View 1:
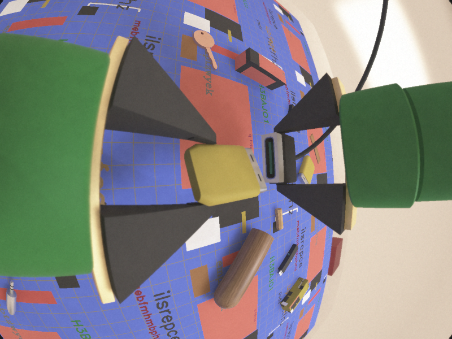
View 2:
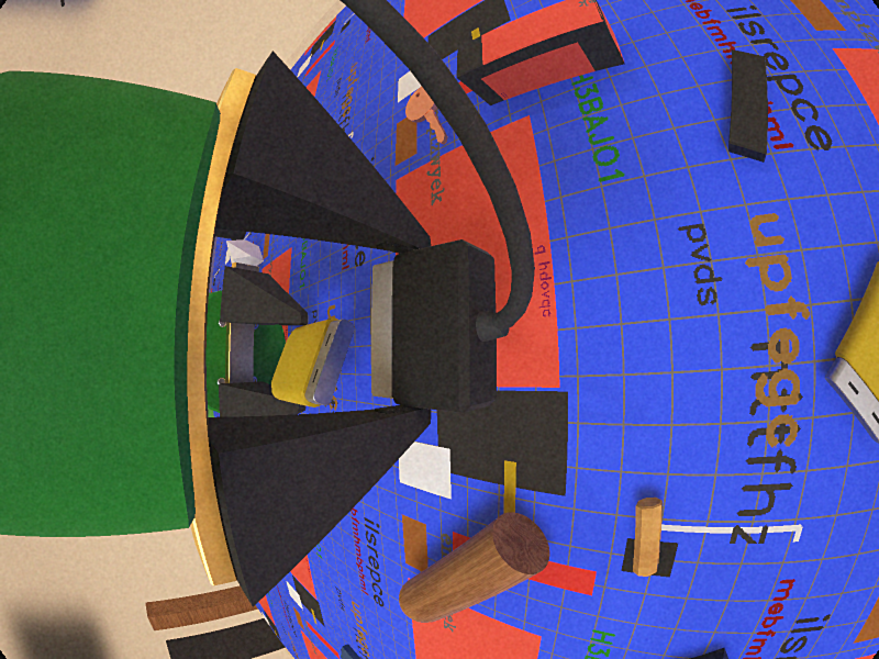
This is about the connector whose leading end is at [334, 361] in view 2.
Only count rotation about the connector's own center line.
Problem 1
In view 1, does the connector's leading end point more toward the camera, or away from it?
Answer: Away
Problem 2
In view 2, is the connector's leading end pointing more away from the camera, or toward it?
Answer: Toward
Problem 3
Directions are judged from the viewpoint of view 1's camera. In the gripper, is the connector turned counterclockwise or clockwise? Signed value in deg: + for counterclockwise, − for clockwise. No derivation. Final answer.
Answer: 23
